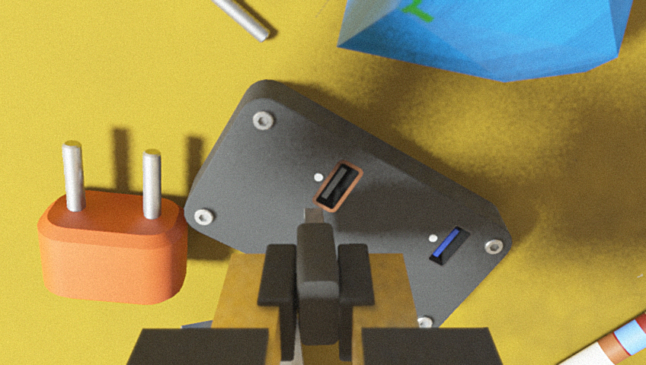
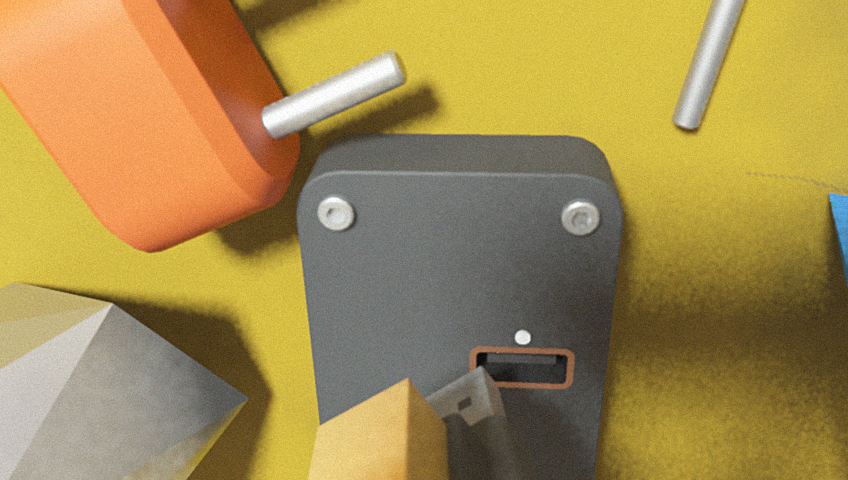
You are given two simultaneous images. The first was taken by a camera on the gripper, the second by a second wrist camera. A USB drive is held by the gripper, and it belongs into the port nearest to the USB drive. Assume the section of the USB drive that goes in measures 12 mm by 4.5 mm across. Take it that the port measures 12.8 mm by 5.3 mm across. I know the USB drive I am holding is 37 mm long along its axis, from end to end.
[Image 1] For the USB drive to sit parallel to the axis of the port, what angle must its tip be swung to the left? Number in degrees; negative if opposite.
-2

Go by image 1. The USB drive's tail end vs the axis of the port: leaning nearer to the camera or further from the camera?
nearer

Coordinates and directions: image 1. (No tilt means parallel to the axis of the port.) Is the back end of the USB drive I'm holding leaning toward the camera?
Yes.

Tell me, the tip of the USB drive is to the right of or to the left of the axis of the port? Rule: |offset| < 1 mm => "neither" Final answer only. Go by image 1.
left

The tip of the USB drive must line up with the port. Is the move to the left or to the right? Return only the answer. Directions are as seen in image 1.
right

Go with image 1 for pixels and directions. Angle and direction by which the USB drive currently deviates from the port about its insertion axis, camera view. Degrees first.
32° counterclockwise

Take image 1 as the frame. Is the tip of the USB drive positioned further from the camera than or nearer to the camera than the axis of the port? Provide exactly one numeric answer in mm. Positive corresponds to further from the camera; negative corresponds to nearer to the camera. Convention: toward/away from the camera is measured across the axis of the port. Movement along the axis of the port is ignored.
7.2

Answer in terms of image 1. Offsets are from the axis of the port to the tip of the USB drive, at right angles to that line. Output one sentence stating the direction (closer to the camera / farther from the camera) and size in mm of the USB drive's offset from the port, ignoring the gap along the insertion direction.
The USB drive is 7.2 mm farther from the camera.
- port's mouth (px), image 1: (337, 186)
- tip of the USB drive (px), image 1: (313, 230)
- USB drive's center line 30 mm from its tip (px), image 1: (317, 293)
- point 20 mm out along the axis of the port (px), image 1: (340, 231)
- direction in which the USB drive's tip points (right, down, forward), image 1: [-0.04, -0.34, 0.94]
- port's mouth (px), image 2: (521, 367)
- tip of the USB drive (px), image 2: (451, 398)
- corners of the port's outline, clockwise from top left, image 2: (476, 351), (568, 354), (565, 384), (475, 380)
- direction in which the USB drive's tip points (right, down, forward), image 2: [-0.07, -0.43, 0.90]
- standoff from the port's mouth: 8.3 mm
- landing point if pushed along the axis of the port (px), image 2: (454, 359)
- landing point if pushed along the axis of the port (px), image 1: (313, 212)

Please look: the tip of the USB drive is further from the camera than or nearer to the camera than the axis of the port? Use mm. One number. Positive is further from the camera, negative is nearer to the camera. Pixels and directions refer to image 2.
-1.2

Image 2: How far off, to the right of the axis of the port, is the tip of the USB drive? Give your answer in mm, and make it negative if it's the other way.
-9.4

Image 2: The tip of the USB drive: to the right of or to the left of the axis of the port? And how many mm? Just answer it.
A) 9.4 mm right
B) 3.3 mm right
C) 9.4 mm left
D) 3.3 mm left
C
